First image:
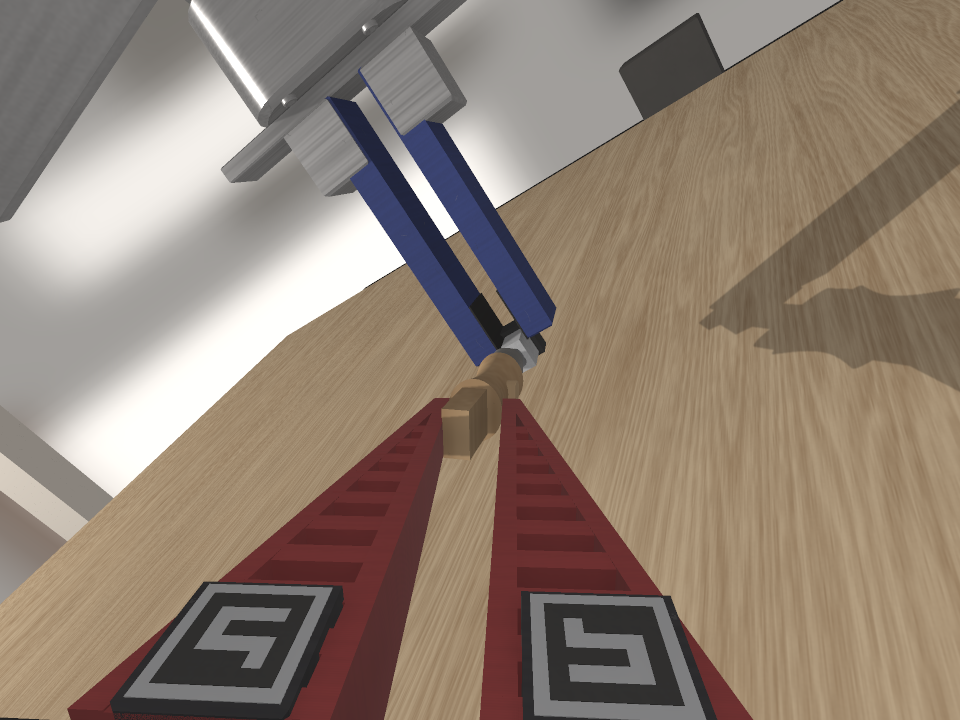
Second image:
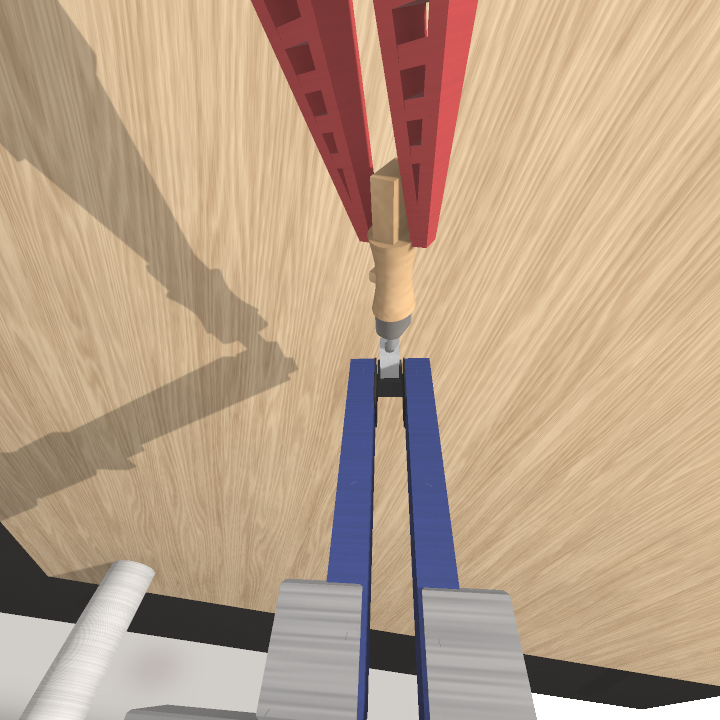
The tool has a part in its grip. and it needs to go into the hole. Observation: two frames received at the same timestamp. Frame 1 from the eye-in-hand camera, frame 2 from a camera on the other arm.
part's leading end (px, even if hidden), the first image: x=514, y=361
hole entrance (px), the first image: x=518, y=357
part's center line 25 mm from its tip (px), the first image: x=497, y=382
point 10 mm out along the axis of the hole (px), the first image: x=514, y=369
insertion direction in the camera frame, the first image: [0.17, -0.39, 0.91]
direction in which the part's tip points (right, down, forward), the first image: [0.26, -0.25, 0.93]
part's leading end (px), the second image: x=393, y=345
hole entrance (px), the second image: x=389, y=346
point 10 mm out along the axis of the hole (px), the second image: x=389, y=326
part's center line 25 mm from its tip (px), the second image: x=393, y=298
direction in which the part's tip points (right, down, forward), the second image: [0.08, 0.61, 0.79]
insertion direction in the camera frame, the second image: [0.07, 0.73, 0.68]
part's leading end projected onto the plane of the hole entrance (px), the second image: x=393, y=346
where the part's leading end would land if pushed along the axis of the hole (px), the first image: x=514, y=360
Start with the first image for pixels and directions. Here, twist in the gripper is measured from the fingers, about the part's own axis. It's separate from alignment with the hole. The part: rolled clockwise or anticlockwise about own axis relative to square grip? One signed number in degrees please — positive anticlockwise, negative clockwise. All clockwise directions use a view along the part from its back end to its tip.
0
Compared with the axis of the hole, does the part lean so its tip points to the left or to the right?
right
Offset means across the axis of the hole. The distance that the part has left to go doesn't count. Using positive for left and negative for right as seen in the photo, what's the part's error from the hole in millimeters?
+0.9 mm
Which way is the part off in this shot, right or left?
It's off to the left.
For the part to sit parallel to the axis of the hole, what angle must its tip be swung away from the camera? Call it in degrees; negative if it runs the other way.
-6
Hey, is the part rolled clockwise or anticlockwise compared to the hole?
clockwise
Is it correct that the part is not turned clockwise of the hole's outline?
No
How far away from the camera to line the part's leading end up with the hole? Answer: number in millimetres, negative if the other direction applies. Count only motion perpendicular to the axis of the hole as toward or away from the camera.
-1.3
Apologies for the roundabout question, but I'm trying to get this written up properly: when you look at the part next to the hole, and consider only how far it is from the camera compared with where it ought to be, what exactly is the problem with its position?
It's too far from the camera
